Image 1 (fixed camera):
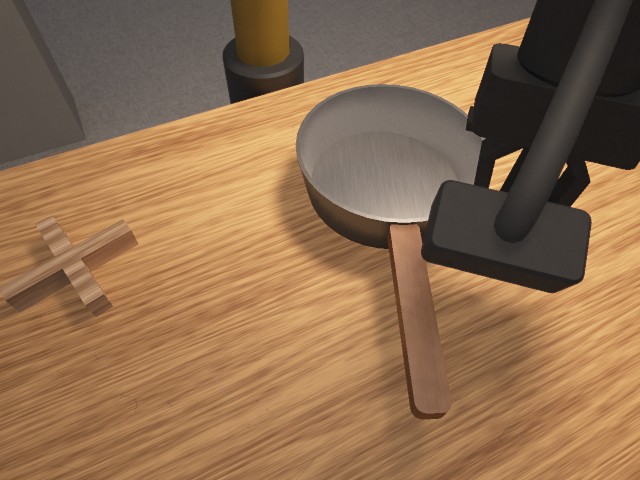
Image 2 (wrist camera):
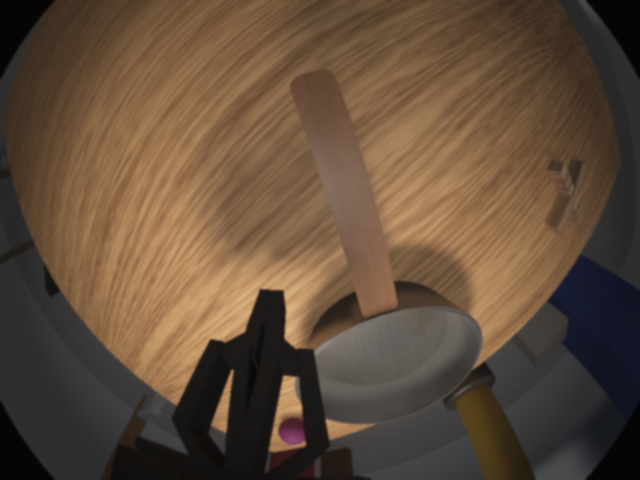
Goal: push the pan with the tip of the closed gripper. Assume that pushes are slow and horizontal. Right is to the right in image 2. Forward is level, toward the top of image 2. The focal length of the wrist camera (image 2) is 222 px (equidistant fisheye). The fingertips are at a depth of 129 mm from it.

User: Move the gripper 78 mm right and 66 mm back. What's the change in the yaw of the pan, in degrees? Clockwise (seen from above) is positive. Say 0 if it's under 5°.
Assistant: 0
